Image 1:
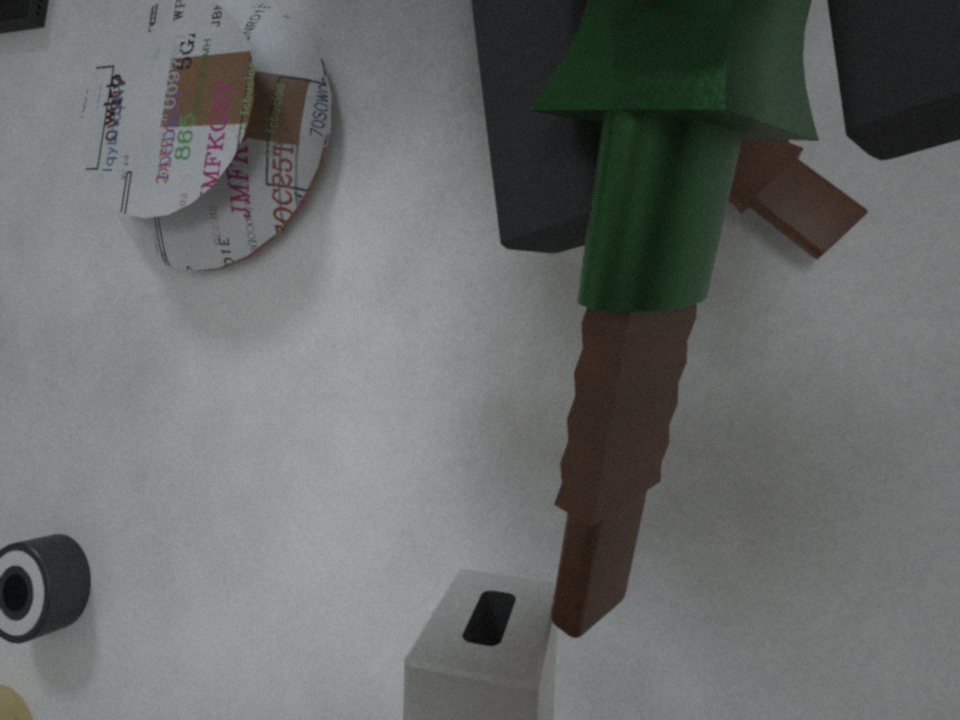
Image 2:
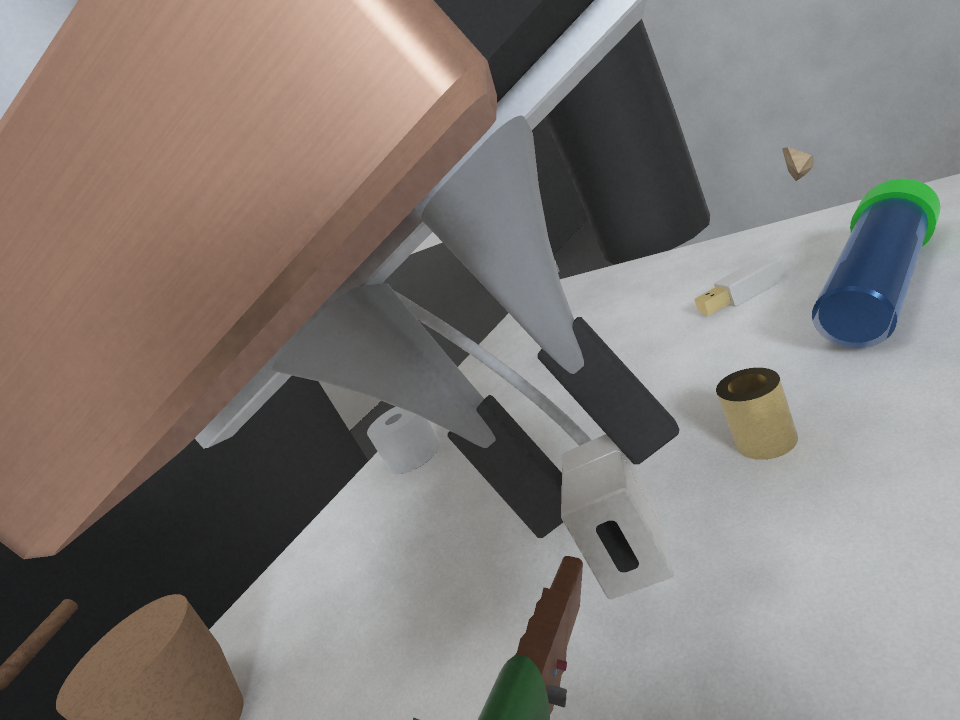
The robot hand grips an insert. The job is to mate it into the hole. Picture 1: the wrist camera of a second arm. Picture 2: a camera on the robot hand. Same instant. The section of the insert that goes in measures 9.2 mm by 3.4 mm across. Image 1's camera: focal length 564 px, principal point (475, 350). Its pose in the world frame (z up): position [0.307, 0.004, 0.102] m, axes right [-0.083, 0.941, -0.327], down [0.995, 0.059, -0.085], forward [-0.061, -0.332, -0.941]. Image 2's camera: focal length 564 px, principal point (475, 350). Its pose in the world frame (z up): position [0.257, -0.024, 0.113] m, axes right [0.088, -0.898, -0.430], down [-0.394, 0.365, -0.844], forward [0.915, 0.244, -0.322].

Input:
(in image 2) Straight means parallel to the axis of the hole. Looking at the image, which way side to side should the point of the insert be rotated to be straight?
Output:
Left
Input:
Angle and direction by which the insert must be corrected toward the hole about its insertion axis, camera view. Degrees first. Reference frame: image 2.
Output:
31° counterclockwise
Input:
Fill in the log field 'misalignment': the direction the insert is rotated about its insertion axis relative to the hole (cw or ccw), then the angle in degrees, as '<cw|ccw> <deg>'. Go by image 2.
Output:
cw 31
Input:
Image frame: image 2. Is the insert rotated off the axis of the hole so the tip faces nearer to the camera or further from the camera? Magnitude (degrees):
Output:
Further, 8 degrees
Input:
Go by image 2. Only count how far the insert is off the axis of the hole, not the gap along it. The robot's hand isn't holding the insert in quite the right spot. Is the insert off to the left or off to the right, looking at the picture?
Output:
It's off to the left.
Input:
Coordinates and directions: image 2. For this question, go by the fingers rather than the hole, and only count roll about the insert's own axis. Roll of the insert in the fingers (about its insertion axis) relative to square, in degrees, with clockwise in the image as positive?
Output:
2°
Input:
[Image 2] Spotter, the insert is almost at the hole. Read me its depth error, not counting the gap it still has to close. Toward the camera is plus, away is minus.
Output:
-6 mm
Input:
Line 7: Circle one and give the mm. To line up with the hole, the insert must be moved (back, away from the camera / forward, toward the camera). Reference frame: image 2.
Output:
Forward, toward the camera, 6 mm
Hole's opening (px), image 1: (490, 615)
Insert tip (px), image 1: (588, 608)
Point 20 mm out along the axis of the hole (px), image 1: (497, 415)
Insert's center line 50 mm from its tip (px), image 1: (695, 36)
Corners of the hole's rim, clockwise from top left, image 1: (483, 588), (517, 594), (499, 648), (459, 640)
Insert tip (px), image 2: (571, 581)
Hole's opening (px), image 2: (617, 546)
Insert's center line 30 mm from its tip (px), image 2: (522, 714)
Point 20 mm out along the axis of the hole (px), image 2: (630, 638)
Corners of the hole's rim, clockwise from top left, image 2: (593, 526), (614, 518), (641, 566), (620, 574)
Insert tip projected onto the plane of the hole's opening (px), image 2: (571, 577)
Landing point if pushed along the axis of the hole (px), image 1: (588, 619)
